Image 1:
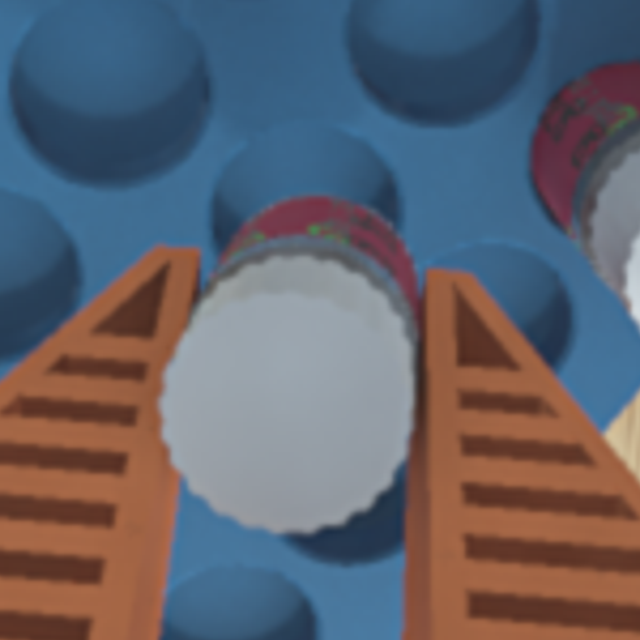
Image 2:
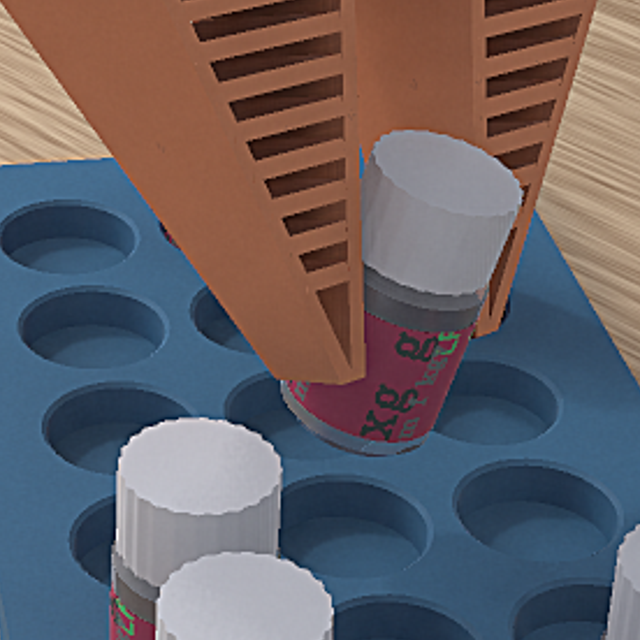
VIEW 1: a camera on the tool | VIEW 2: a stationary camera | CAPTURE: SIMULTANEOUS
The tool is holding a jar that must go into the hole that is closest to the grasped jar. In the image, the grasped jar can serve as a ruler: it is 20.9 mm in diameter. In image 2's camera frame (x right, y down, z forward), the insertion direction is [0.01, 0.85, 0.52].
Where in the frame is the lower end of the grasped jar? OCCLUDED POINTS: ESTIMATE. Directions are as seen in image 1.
(319, 287)
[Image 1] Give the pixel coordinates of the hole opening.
(305, 215)
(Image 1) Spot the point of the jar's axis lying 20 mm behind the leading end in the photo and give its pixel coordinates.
(304, 342)
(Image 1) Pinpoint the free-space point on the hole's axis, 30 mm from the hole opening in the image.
(334, 332)
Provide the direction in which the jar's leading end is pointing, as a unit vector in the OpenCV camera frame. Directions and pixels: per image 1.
[0.07, -0.19, 0.98]
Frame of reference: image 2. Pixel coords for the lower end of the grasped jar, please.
(351, 416)
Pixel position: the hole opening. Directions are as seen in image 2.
(347, 524)
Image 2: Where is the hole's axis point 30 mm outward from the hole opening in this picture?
(361, 343)
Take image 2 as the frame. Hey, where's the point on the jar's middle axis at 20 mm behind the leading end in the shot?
(398, 296)
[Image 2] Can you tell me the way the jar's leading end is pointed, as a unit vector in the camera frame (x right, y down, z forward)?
[-0.24, 0.82, 0.52]
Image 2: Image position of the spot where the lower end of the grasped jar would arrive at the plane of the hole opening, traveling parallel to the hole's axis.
(343, 521)
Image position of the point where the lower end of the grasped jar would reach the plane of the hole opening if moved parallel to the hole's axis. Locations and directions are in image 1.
(304, 223)
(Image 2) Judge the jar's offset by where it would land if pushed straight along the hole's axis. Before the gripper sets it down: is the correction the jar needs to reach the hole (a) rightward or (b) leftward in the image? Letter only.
a
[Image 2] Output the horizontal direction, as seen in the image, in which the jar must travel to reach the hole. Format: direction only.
right
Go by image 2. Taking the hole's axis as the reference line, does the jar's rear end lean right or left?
right
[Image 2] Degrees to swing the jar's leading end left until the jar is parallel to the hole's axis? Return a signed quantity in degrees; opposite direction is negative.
-14
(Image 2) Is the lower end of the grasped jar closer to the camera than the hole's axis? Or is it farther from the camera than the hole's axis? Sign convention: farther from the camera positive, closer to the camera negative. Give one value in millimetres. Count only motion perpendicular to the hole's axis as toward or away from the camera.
0.8
